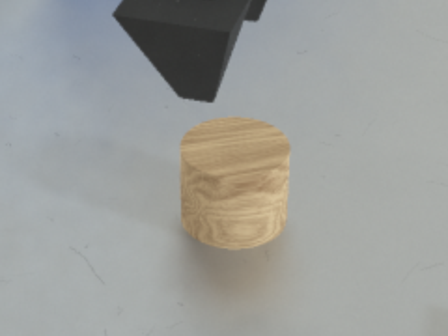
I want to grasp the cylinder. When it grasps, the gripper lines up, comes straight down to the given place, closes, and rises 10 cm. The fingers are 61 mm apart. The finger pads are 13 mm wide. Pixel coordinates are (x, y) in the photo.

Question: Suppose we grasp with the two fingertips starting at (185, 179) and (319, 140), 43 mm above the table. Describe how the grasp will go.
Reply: The fingers miss it, and close on air.
